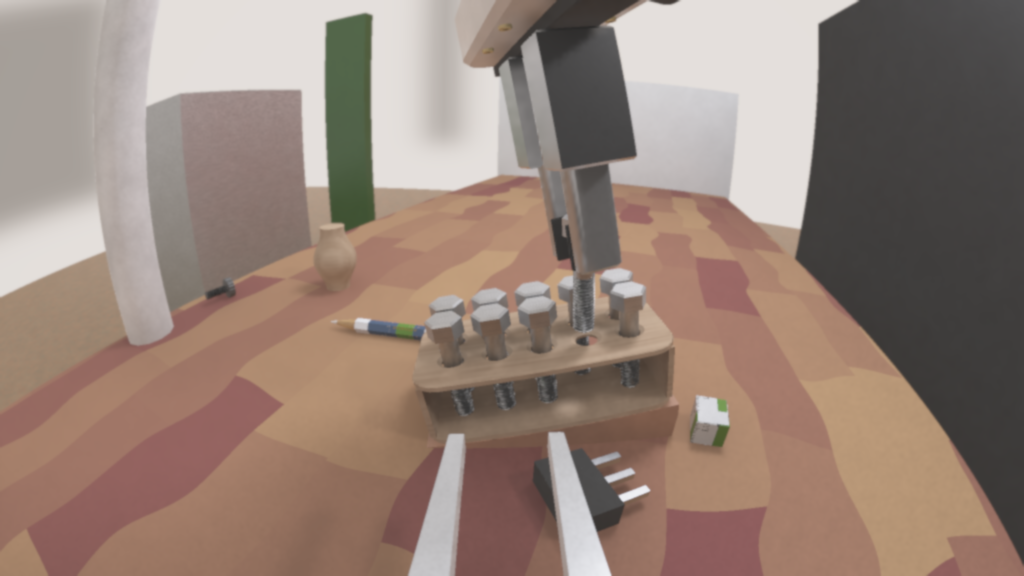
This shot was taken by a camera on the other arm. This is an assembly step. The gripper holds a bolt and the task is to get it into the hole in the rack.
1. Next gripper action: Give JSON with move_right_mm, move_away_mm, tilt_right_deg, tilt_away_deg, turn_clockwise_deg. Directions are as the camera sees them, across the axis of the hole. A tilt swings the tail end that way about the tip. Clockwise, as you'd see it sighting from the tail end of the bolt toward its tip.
{"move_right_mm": 0.9, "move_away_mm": 5.3, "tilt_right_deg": -5, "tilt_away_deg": 4, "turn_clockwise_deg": 0}
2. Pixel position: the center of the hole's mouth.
(586, 337)
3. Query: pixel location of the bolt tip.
(583, 327)
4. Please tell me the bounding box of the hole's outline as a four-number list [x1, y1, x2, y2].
[575, 332, 597, 343]
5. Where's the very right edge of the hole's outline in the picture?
(597, 336)
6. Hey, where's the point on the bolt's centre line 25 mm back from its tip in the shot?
(583, 279)
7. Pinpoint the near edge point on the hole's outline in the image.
(586, 343)
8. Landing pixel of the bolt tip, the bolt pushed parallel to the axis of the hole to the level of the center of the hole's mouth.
(584, 343)
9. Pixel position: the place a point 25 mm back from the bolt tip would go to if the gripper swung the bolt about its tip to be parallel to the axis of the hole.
(579, 277)
